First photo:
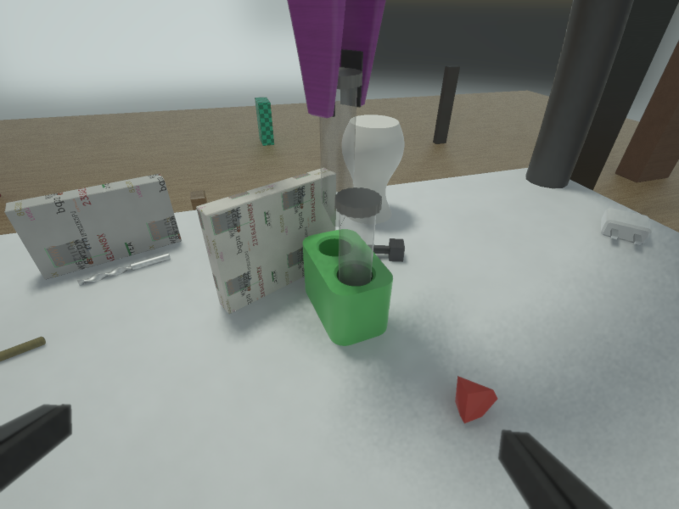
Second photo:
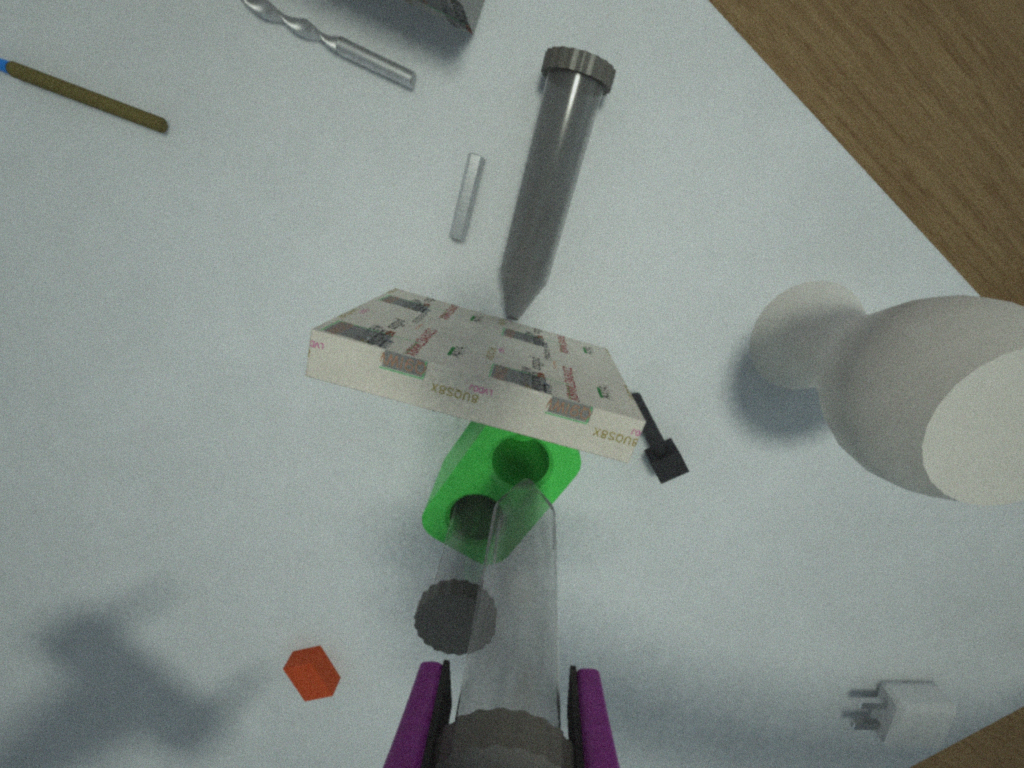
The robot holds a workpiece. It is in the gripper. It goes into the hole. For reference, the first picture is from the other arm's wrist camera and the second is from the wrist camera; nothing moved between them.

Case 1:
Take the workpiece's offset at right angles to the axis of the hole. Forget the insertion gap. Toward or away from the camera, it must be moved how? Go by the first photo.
Toward the camera
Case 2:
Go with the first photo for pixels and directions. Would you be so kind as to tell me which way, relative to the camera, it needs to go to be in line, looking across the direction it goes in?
Toward the camera
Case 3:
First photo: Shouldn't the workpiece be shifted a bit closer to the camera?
Yes
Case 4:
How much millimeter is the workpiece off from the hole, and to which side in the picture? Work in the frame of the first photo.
1.6 mm to the right
